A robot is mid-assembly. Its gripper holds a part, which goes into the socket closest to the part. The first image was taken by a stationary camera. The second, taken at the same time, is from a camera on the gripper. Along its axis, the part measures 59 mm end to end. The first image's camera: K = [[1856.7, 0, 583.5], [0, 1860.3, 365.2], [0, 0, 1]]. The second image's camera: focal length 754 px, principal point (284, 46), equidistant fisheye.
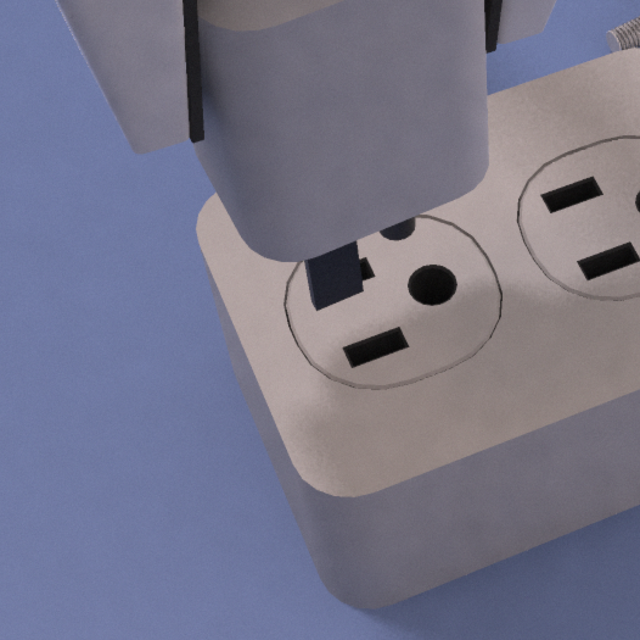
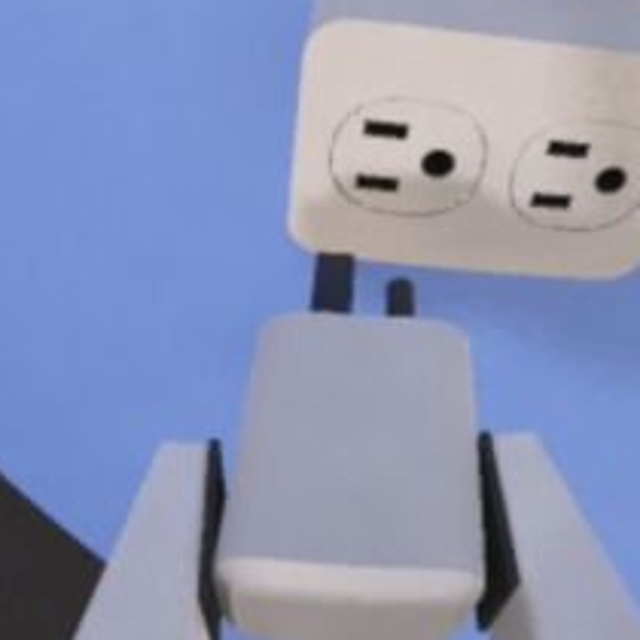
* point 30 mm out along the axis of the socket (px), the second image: (409, 271)
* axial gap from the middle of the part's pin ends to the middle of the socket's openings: 26.6 mm
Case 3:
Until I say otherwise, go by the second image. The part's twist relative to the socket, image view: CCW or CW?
CCW
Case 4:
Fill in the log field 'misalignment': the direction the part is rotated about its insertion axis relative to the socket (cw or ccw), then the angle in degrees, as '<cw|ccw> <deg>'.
ccw 4
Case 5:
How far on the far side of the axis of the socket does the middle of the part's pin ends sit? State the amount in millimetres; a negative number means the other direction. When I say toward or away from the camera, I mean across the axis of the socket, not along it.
6.5
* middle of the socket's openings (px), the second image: (408, 160)
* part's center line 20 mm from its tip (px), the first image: (340, 144)
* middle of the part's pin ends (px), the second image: (364, 283)
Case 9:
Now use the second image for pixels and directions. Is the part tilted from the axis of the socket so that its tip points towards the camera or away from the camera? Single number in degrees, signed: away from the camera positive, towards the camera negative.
1
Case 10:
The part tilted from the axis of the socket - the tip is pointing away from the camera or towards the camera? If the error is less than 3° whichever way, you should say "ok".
ok
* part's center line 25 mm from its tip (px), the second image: (358, 402)
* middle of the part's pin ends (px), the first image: (354, 245)
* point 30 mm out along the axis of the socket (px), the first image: (377, 168)
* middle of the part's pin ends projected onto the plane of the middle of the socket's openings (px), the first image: (370, 356)
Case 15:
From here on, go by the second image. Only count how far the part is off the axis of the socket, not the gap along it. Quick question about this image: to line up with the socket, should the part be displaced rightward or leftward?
It should be displaced rightward.
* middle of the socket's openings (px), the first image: (393, 299)
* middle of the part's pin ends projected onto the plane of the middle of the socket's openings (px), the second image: (370, 186)
